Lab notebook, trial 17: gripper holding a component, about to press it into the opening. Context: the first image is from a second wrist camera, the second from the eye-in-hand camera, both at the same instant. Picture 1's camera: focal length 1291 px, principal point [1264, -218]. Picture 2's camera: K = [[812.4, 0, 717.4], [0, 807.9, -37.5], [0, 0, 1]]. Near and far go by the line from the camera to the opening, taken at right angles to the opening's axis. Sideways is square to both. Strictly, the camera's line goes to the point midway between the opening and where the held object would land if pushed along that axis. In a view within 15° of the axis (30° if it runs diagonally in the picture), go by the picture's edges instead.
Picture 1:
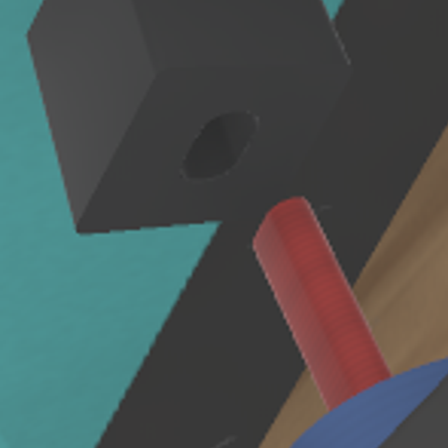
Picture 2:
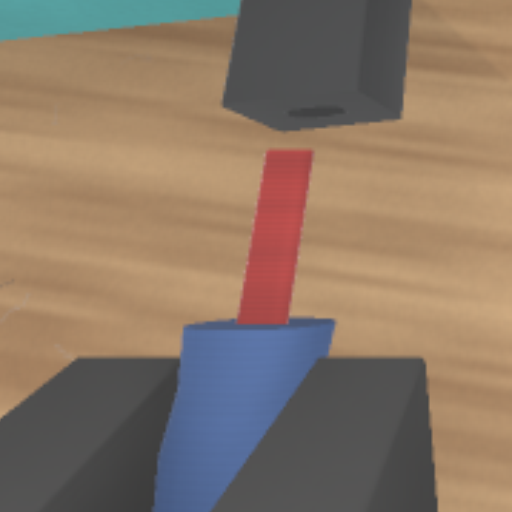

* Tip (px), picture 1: [279, 221]
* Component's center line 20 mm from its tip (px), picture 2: [244, 433]
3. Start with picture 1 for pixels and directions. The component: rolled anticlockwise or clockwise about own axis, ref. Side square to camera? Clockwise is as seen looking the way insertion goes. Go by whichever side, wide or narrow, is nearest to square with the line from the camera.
Clockwise
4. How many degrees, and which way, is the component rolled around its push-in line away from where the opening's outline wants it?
5.3° counterclockwise.
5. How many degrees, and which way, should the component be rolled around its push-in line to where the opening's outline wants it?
5.3° clockwise.
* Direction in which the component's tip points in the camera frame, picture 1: [-0.66, -0.65, 0.38]
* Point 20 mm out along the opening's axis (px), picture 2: [276, 407]
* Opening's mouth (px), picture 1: [219, 147]
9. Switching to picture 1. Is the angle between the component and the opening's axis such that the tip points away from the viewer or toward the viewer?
Toward
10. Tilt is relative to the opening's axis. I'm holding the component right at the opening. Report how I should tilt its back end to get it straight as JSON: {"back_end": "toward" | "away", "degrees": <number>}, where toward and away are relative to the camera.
{"back_end": "toward", "degrees": 8.4}
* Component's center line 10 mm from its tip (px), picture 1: [356, 384]
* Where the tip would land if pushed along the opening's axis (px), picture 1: [270, 197]
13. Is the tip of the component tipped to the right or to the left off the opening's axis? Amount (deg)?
Left, 3.6 degrees
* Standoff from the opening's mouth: 1.7 mm
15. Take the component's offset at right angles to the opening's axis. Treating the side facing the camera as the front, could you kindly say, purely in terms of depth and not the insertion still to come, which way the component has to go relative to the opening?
Toward the front
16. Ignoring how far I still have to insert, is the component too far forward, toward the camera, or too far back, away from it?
It's too far back.
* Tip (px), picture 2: [290, 150]
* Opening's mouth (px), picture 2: [316, 112]
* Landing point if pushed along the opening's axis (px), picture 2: [293, 128]
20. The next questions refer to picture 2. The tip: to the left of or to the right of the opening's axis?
Left
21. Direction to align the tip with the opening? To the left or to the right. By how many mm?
Right, 1.4 mm
